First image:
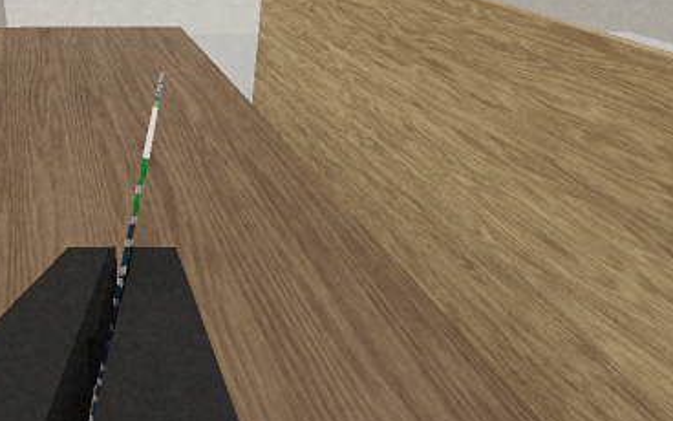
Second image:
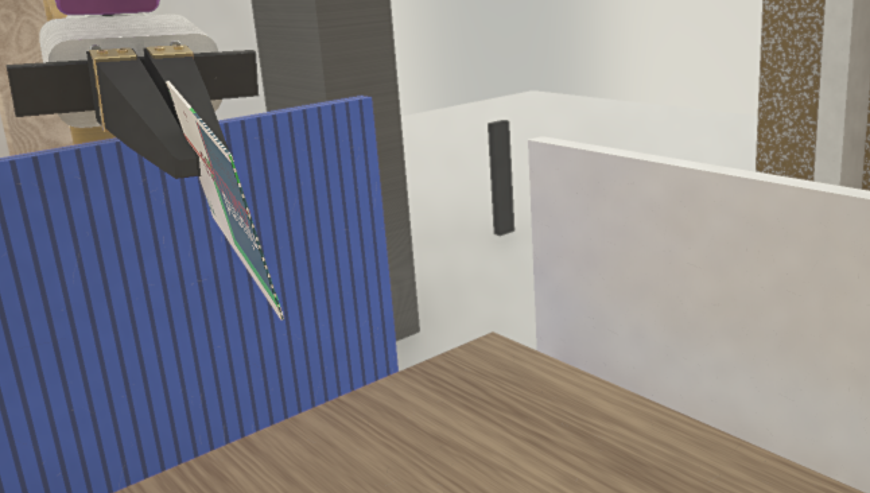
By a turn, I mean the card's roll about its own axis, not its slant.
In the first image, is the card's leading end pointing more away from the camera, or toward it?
Away
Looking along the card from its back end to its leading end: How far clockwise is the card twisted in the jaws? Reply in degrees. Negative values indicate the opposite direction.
+12
